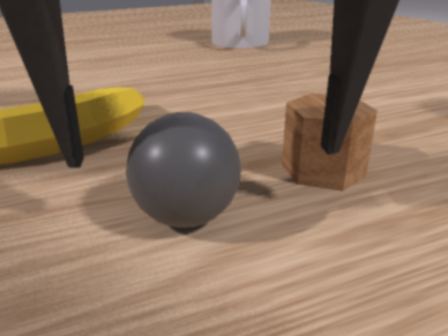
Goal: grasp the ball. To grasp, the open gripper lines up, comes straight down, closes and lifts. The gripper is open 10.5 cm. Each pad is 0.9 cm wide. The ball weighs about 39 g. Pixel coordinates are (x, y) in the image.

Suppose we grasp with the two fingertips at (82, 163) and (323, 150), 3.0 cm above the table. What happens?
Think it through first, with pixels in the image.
Way in: clear.
The fingers overlap it by 2.0 cm from their tips.
Width at the pads: 4.7 cm
Once gripped, the pads press on it about 10° from head-on.
Weight: about 39 g
Center of mass: (183, 169), 0.0 cm horizontally from the middle of where it's gripped
The pads can hold that.
Answer: It's held firmly, and lifts cleanly.
